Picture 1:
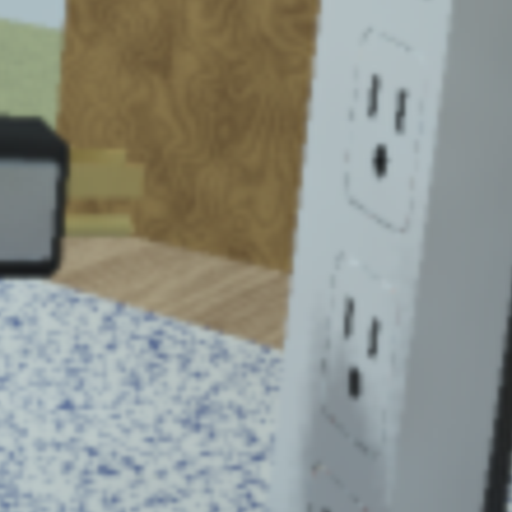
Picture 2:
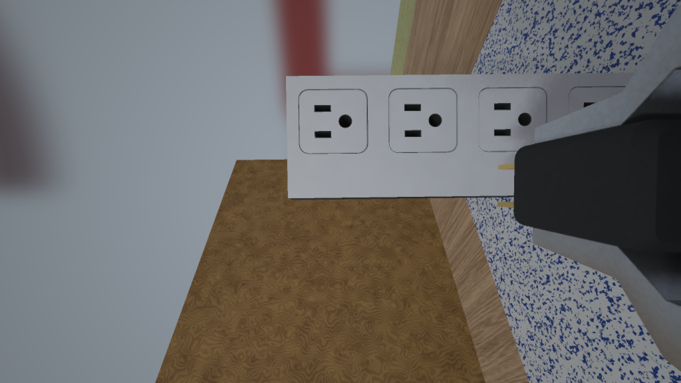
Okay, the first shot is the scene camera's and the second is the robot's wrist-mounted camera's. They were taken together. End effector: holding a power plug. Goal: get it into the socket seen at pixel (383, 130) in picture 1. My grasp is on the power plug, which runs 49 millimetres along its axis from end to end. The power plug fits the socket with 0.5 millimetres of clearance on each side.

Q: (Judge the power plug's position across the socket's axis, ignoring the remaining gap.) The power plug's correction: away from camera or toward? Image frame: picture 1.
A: Toward the camera.
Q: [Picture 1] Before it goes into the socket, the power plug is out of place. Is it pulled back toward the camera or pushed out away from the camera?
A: Pushed out
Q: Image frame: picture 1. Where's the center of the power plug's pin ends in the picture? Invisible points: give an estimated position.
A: (131, 198)
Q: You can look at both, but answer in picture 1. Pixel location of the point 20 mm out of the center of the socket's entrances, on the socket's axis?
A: (284, 128)
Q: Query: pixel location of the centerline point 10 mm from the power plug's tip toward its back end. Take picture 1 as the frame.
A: (83, 197)
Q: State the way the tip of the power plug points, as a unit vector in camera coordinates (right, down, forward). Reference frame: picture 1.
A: [0.95, 0.00, 0.32]
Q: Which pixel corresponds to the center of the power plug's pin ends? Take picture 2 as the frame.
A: (520, 185)
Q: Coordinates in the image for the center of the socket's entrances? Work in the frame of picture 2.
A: (423, 120)
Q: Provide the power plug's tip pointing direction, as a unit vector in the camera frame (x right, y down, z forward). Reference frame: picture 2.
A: [-0.01, -0.02, 1.00]
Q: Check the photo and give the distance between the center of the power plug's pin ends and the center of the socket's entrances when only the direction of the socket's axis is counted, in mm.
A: 38.0 mm
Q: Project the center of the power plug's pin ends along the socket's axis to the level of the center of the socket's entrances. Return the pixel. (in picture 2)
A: (467, 185)
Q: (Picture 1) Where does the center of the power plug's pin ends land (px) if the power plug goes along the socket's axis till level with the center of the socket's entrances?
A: (309, 199)
